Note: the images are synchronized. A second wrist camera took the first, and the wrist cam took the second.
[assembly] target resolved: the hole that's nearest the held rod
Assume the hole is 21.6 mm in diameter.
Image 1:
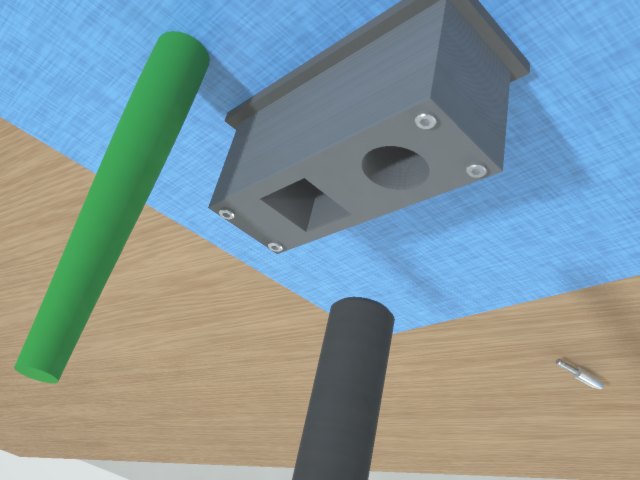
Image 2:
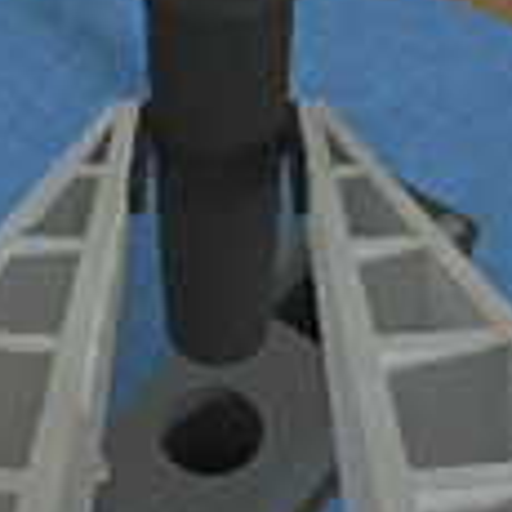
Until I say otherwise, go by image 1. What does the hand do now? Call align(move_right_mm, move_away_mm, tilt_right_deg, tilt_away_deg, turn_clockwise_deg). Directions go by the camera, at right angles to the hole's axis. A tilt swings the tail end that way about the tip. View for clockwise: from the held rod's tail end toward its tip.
align(1.4, -0.7, 0, 0, 0)
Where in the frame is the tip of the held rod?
(363, 309)
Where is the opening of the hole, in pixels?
(395, 168)
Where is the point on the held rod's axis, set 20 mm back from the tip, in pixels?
(350, 377)
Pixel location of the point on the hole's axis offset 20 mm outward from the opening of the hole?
(385, 220)
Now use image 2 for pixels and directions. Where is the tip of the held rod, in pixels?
(217, 325)
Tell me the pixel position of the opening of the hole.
(211, 430)
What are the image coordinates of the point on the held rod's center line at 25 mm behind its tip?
(217, 257)
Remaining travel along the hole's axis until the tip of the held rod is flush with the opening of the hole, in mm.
50 mm
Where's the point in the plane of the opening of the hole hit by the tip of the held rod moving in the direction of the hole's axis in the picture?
(217, 426)
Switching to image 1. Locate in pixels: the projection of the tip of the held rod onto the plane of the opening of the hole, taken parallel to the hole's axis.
(390, 169)
